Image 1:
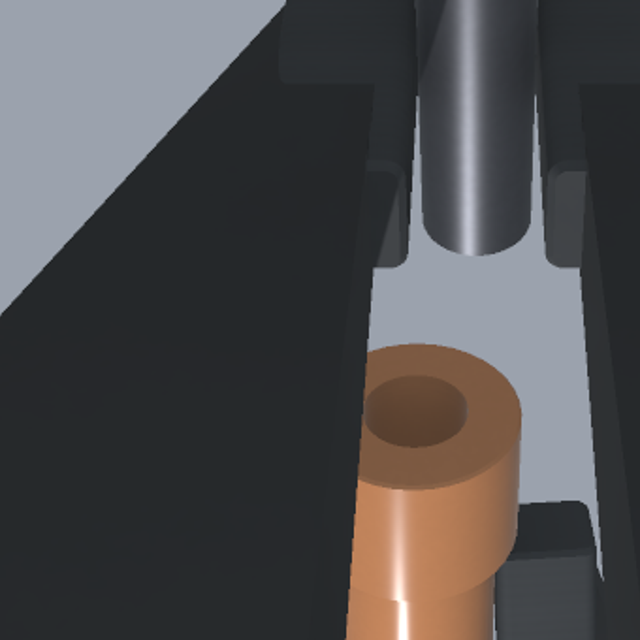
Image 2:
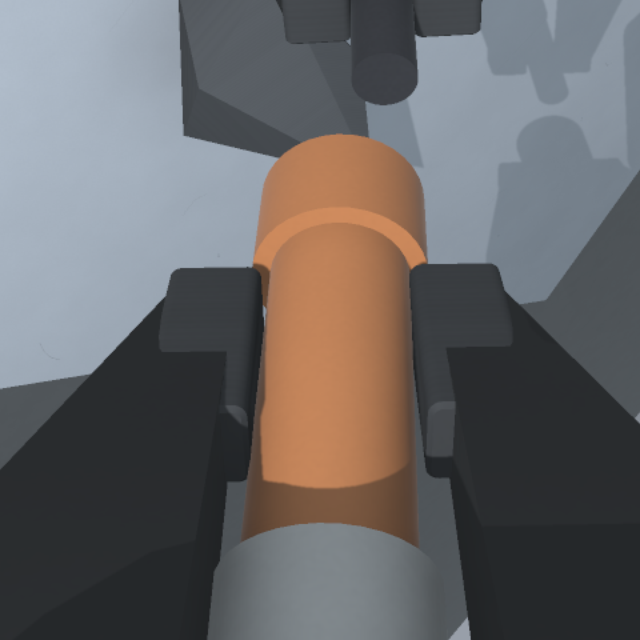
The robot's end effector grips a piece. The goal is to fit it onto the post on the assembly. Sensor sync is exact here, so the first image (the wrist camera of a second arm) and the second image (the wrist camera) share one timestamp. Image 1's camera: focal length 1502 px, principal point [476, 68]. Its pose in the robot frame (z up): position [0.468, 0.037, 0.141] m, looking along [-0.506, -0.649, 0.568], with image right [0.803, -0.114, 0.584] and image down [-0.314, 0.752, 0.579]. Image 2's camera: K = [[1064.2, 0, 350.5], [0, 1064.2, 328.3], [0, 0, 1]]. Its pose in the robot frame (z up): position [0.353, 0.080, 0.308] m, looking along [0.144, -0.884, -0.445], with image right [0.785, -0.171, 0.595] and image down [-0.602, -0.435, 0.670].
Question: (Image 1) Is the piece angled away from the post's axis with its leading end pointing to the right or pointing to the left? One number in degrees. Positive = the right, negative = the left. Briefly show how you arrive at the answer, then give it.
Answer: Leading end at [415, 410]
20 mm back along its center line: [416, 560]
If it were straight, that would be at [420, 531]
The difference has a component of 4.1 px to the left
At about 9.75 px/mm, that's 4.1 / 9.75 = 0.4 mm
Its back end leans asin(0.4 / 20) = 1° that way, so its leading end points to the right
=> 1
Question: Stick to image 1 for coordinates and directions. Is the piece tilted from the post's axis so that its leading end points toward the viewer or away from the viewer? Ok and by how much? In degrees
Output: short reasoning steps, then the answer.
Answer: Leading end at [415, 410]
20 mm back along its center line: [416, 560]
If it were straight, that would be at [420, 531]
The difference has a component of 30.7 px toward the viewer
At about 8.57 px/mm, that's 30.7 / 8.57 = 3.6 mm
Its back end leans asin(3.6 / 20) = 10° that way, so its leading end points away from the viewer
=> 10° away
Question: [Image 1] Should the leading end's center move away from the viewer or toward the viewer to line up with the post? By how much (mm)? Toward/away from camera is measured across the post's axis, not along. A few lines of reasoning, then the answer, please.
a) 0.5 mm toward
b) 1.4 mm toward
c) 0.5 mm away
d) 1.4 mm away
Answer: Image 1: leading end at [415, 410], post at [476, 216]
Image 2: leading end at [343, 201], post at [384, 79]
Let g be the gap along the axis, d the offset away from image 1's camera, and s the offset to the right in image 1
s ≈ -5.9 mm
In image 1 it looks 18.4 mm out along the axis: 0.71 g - 0.71 d - 0.02 s = 18.4
In image 2 it looks 14.6 mm out along the axis: 0.65 g + 0.76 d + 0.02 s = 14.6
Solving: g = 24.3 mm, d = -1.4 mm
=> d
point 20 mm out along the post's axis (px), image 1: [476, 366]
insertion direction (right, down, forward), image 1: [0.00, -0.77, -0.63]
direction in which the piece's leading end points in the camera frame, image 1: [0.02, -0.87, -0.49]
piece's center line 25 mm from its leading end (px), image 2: [337, 341]
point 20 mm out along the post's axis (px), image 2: [389, 184]
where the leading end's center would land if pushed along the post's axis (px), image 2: [342, 72]
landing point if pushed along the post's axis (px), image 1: [408, 230]
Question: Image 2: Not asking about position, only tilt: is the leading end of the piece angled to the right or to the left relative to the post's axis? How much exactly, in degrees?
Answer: 1° right
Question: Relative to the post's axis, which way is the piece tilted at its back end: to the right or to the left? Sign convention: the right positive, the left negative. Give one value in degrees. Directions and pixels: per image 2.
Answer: -1
